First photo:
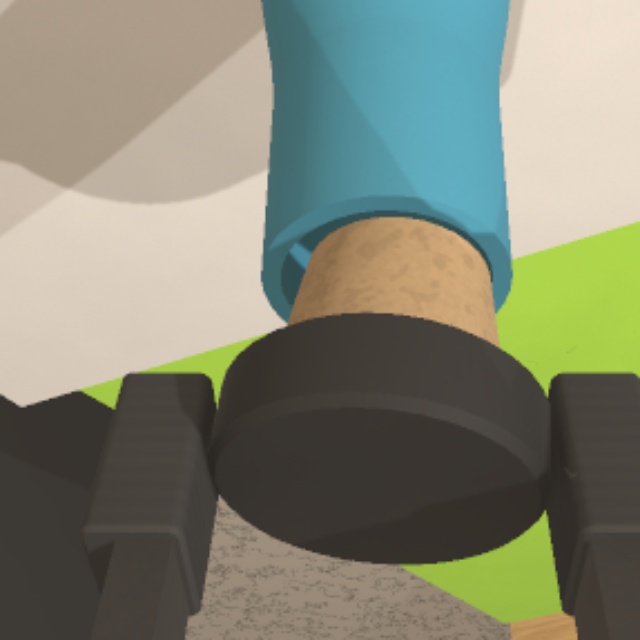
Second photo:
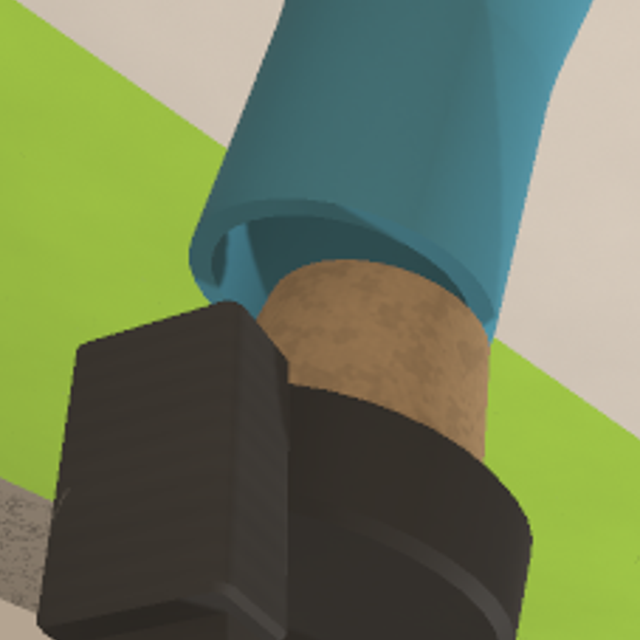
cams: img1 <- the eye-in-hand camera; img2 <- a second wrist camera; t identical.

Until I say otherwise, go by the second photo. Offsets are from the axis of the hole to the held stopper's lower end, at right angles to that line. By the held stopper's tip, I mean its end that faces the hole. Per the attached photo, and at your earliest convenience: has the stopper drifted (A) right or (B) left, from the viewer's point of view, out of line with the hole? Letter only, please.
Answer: A

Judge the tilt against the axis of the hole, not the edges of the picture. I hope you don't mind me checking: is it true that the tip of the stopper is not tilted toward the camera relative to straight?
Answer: Yes

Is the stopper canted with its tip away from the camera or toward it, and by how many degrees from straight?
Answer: Tip away from the camera, 6°

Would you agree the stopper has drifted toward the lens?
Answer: Yes

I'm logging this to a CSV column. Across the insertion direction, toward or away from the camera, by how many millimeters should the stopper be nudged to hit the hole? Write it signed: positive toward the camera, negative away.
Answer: -1.3

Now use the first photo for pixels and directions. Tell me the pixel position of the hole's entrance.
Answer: (386, 284)

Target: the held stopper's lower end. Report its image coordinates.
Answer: (398, 284)

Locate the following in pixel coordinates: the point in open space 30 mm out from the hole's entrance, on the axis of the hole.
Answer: (387, 500)

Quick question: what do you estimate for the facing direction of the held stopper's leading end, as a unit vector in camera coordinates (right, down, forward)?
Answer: [0.09, -0.87, 0.48]

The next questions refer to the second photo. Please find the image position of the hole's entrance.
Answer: (338, 298)

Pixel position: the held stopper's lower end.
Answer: (377, 335)

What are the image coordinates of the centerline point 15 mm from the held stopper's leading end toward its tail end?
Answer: (338, 465)

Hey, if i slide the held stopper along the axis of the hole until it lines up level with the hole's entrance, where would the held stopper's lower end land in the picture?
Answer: (385, 305)

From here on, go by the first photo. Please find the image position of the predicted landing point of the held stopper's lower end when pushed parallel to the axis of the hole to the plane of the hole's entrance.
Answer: (398, 260)
